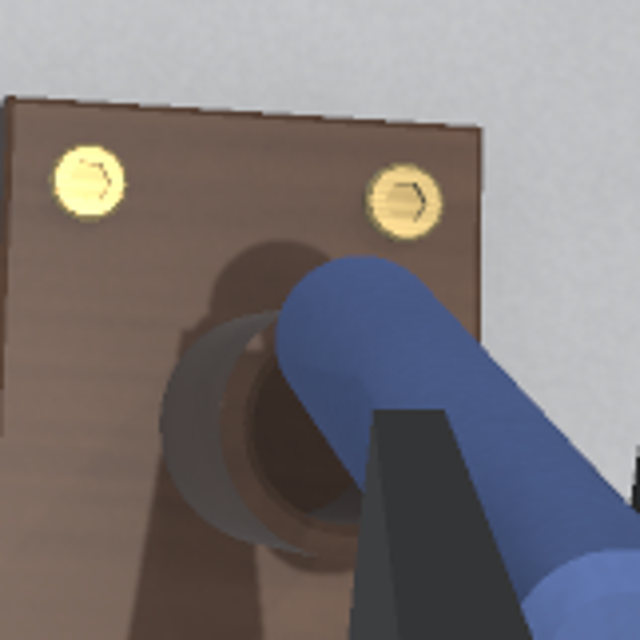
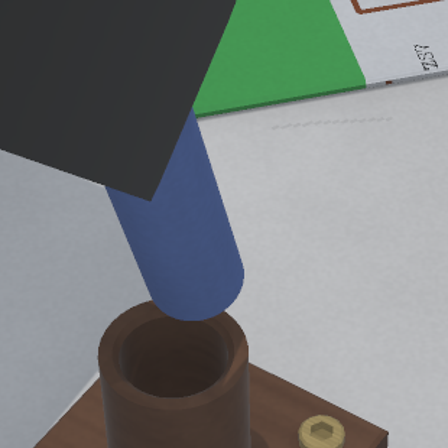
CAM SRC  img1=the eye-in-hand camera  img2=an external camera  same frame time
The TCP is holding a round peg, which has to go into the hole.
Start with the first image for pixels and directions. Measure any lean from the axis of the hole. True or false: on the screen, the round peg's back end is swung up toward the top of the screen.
False
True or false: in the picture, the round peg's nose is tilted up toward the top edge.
True
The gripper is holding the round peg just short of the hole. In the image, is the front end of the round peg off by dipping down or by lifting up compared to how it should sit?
up
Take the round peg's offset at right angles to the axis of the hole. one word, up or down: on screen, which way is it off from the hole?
up
